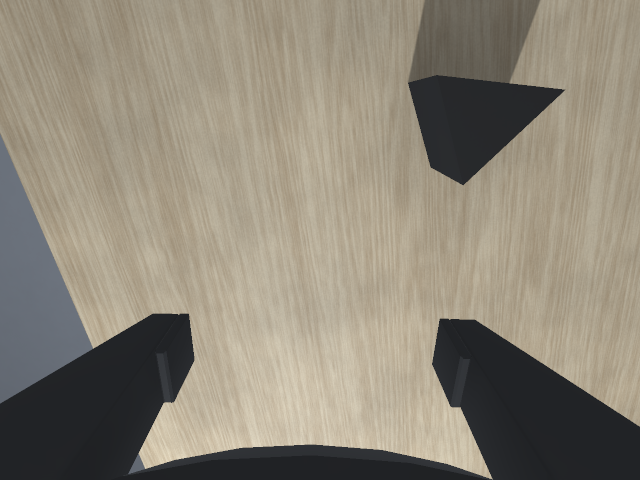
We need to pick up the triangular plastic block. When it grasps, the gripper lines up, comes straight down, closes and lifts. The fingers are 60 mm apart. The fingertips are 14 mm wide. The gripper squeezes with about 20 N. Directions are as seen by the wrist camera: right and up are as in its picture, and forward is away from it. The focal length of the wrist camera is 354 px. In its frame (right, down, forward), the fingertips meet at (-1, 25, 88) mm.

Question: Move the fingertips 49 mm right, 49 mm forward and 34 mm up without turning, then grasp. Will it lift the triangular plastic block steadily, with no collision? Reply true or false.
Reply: false
